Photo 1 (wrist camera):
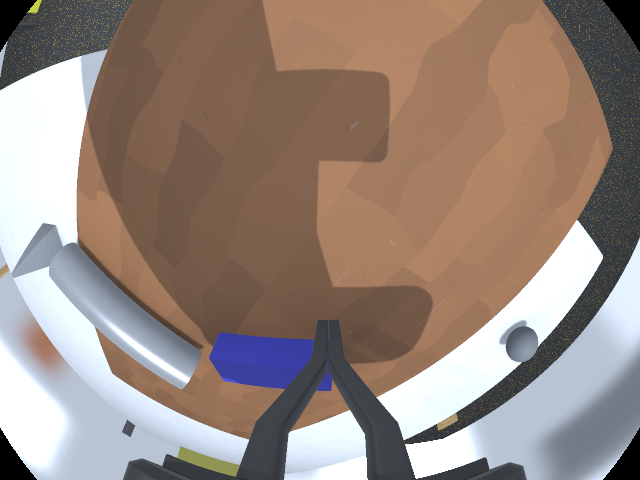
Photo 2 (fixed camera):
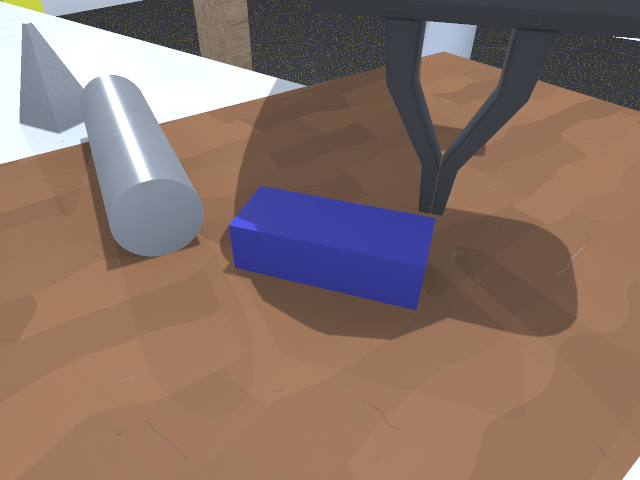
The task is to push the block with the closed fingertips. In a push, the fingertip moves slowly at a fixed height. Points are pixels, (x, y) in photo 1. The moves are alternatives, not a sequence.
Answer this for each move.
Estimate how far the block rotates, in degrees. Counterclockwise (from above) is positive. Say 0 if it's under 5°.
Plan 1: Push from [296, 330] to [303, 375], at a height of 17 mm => -28
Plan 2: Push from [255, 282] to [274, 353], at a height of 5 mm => 0
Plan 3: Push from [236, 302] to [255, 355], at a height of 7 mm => 22
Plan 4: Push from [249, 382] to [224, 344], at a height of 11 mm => -44
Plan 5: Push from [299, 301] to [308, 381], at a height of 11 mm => -51
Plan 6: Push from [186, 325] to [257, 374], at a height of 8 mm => 36
